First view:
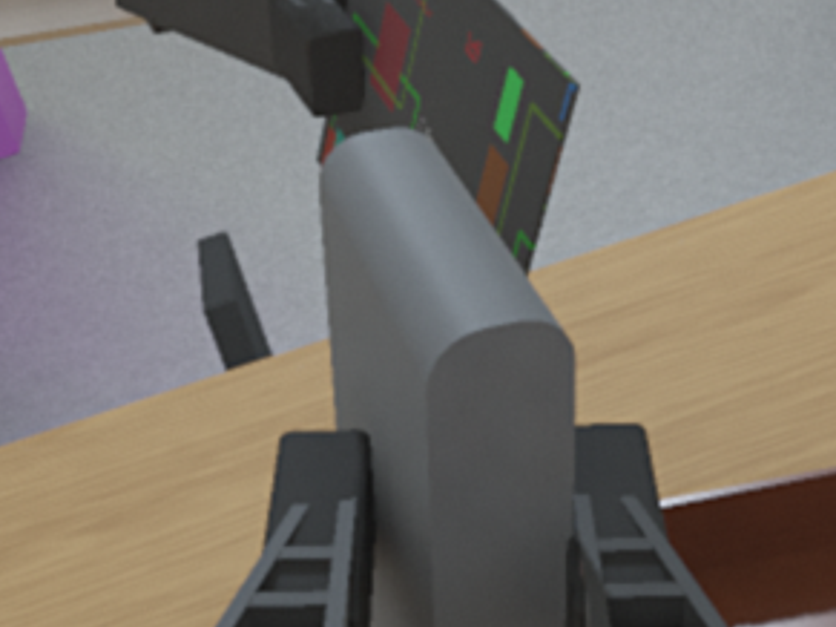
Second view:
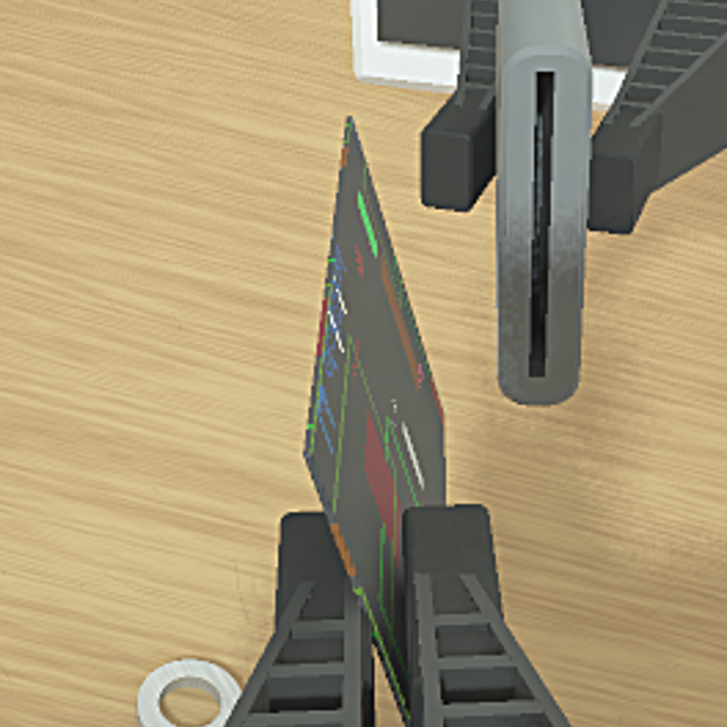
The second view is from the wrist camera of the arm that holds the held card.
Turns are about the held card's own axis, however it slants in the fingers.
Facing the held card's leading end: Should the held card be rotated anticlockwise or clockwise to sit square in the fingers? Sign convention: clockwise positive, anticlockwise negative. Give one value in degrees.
-14
